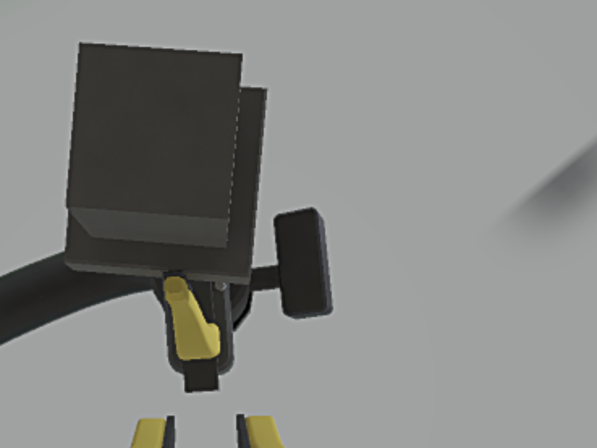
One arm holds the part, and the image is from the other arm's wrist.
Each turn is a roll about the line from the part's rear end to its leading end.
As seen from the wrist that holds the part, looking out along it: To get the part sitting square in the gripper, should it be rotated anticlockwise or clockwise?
clockwise

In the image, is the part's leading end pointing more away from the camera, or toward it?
toward
